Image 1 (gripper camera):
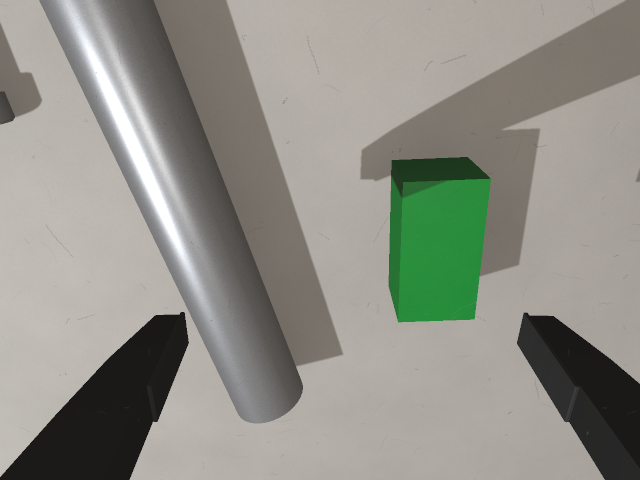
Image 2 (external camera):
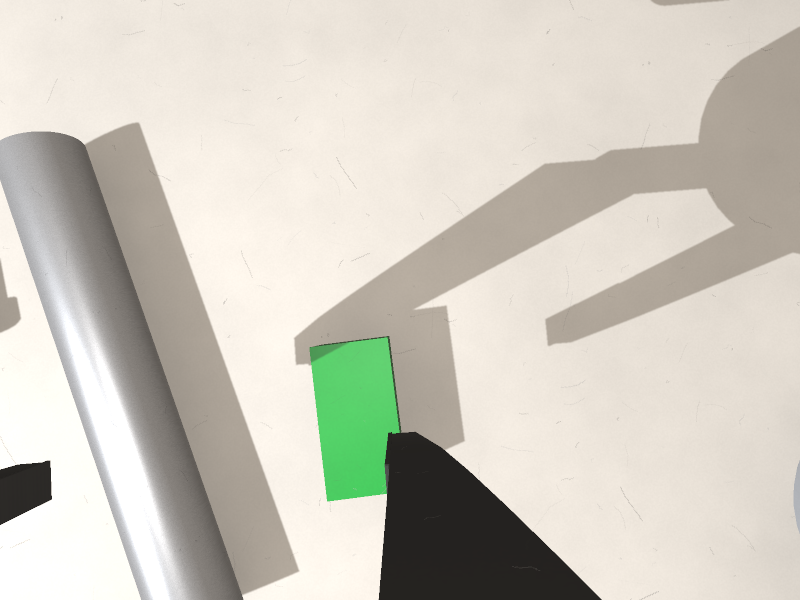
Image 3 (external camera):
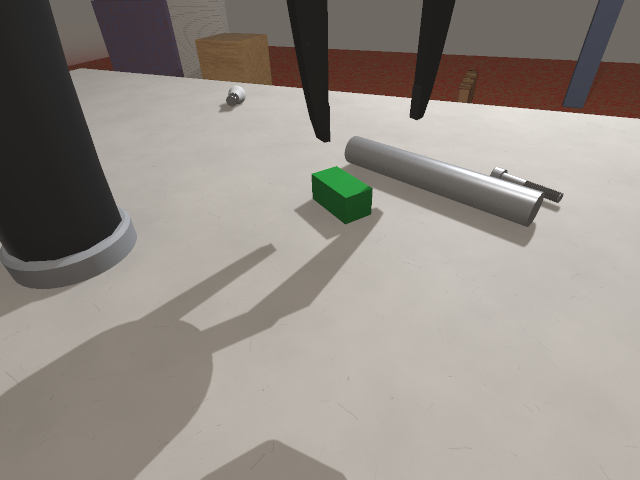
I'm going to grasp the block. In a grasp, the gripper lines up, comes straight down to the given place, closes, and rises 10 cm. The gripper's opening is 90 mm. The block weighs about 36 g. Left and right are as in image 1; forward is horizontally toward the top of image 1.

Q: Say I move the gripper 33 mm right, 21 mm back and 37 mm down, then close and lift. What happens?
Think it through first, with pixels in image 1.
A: Open fingertips: (310, 315) and (560, 316)
Their height above the table: 29 mm
Way in: clear.
Between the pads: nothing. They close 3 mm short of it.
Answer: The fingers miss it, and close on air.
